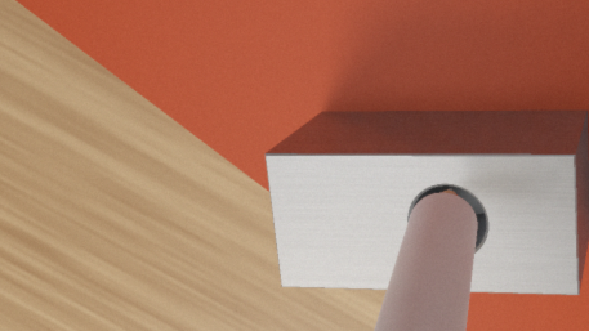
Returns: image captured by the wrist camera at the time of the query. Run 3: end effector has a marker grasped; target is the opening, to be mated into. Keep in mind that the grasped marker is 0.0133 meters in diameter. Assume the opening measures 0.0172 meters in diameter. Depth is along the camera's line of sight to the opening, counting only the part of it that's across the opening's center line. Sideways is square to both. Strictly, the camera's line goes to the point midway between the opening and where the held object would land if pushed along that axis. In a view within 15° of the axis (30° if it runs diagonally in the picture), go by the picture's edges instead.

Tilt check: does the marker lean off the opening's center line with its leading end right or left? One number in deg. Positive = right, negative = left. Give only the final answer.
-7
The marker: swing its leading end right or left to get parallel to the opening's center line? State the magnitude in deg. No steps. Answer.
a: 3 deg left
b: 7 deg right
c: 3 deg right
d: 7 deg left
b
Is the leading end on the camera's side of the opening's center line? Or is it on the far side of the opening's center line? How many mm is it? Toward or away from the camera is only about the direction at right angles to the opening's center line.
camera's side, 9 mm
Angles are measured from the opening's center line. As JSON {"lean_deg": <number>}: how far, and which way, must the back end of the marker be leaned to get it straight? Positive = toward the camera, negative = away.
{"lean_deg": -5}
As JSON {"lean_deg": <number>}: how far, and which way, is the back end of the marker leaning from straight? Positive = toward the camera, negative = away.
{"lean_deg": 5}
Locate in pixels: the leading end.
[450, 191]
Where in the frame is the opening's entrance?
[448, 222]
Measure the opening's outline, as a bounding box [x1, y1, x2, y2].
[410, 186, 485, 258]
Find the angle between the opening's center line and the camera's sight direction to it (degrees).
26 deg
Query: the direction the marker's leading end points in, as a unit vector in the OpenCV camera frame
[0.00, -0.26, 0.97]
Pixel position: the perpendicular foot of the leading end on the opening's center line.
[443, 231]
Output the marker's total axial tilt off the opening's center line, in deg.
8 deg
